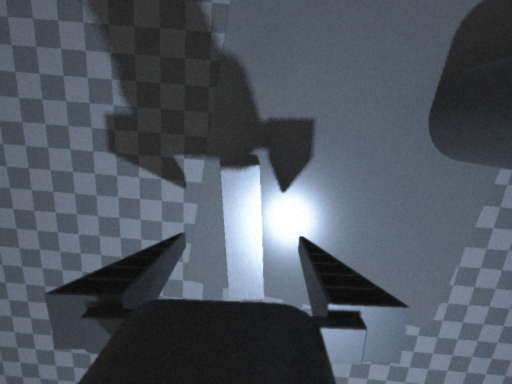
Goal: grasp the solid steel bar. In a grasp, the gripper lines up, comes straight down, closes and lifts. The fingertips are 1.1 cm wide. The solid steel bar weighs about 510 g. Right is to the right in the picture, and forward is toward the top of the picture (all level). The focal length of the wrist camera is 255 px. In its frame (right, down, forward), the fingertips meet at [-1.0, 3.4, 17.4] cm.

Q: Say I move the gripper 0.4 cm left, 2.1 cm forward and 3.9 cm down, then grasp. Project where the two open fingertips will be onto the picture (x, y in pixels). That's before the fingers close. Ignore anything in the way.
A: [193, 196] and [287, 198]

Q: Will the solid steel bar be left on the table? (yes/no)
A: yes

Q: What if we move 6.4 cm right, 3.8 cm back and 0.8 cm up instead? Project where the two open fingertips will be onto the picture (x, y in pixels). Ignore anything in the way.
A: [278, 296] and [392, 300]

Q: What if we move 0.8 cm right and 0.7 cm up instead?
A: [194, 244] and [311, 247]

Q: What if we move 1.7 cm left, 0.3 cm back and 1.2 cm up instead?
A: [154, 251] and [274, 255]

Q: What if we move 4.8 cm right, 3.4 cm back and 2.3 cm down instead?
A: [256, 268] and [353, 271]

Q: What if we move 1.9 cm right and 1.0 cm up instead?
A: [209, 246] and [330, 250]

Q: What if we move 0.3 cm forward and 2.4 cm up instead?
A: [173, 252] and [304, 256]

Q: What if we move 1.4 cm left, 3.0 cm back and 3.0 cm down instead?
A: [182, 257] and [275, 260]

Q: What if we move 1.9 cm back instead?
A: [187, 264] and [297, 268]
